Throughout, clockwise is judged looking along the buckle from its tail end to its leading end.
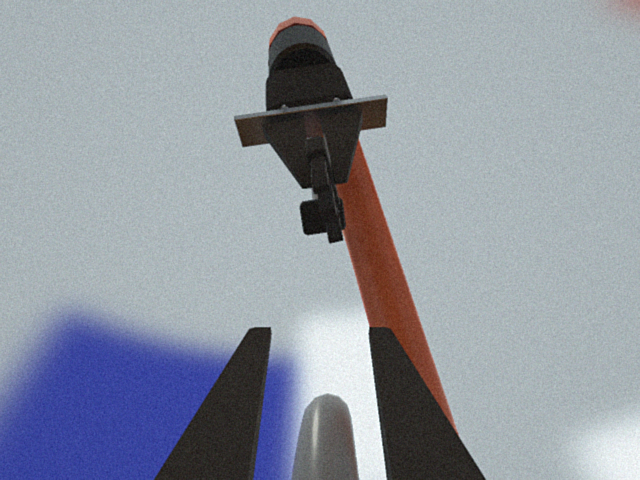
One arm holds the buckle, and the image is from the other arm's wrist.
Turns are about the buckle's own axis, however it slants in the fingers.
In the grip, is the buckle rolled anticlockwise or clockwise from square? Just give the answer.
Clockwise

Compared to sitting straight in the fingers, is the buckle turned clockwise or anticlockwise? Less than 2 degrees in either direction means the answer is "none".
Clockwise
